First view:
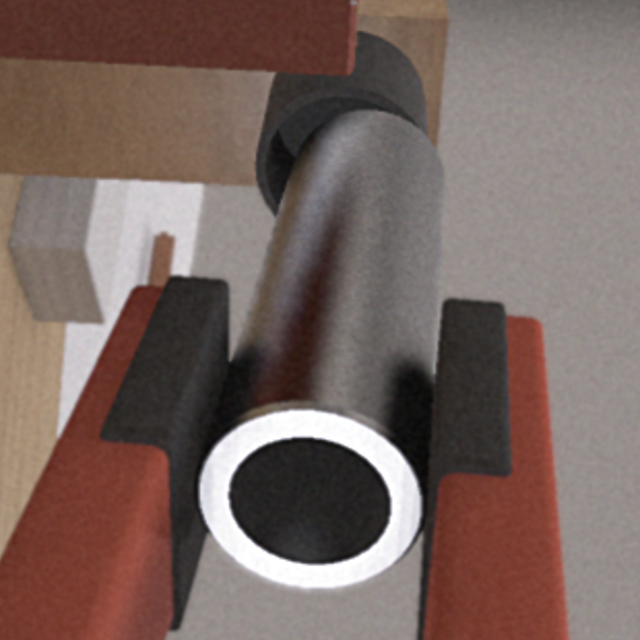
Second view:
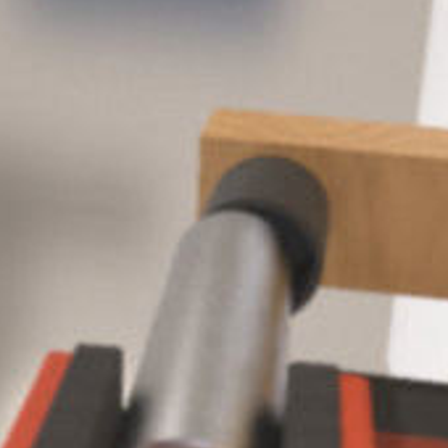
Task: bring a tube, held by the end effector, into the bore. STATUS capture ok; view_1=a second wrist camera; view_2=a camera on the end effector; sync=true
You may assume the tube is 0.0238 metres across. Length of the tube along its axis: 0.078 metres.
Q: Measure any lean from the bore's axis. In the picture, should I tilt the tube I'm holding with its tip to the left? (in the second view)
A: No
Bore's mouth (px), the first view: (342, 170)
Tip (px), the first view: (368, 182)
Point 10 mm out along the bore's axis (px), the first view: (341, 197)
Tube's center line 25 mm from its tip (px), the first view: (354, 258)
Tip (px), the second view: (232, 268)
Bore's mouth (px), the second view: (254, 263)
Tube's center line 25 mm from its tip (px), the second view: (221, 327)
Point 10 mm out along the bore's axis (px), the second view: (248, 284)
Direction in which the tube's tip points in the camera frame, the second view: [0.09, -0.50, 0.86]
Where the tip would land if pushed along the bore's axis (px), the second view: (234, 260)
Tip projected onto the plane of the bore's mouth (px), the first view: (368, 172)
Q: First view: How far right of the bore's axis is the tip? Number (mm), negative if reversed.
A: 4.0
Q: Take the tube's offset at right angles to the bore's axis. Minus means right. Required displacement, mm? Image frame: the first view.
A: 4.0 mm
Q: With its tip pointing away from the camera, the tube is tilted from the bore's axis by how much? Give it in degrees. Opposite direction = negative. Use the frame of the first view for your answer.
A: 0
